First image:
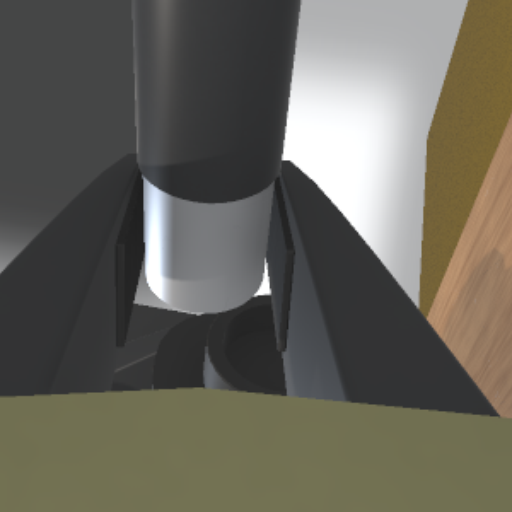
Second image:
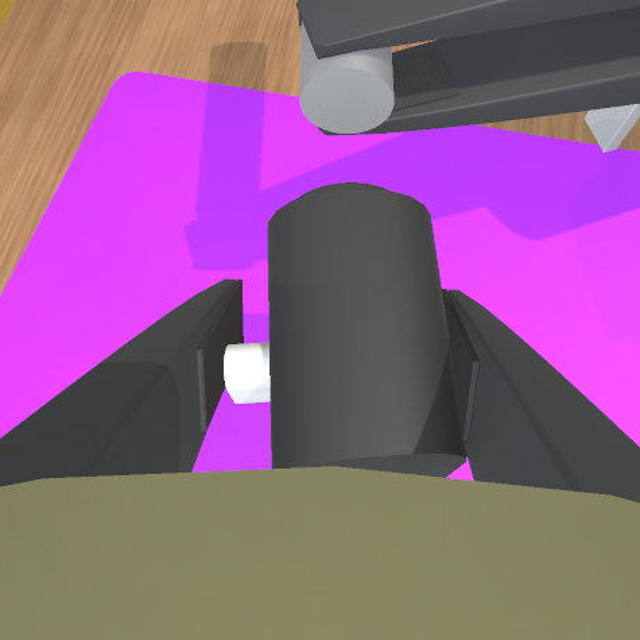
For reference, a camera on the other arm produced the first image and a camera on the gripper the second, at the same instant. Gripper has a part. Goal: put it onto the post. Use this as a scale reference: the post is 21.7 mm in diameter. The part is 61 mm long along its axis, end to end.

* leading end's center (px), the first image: (280, 345)
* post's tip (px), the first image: (205, 268)
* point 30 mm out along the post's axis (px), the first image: (200, 371)
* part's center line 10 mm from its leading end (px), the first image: (274, 378)
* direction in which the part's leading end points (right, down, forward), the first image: [0.12, -0.82, -0.57]
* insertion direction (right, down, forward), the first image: [0.08, -0.78, -0.62]
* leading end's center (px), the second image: (346, 218)
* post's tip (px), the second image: (347, 103)
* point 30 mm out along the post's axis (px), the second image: (348, 217)
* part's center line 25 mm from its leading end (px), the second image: (353, 313)
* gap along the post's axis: 0.0210 m
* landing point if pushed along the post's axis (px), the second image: (345, 146)
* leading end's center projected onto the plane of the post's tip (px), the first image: (291, 271)

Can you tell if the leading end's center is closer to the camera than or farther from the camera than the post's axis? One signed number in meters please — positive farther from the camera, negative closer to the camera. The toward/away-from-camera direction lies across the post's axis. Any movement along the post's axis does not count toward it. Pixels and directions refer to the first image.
0.0014

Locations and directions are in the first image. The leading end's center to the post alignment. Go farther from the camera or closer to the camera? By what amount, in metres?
0.0014 m closer

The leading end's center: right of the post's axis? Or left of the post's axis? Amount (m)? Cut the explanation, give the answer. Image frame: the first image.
0.0159 m right

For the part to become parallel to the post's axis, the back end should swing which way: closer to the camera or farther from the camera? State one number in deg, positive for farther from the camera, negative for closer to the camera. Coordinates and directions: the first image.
3.5

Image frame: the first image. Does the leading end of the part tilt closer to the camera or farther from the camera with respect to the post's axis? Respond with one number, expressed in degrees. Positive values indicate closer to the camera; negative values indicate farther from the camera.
-3.5
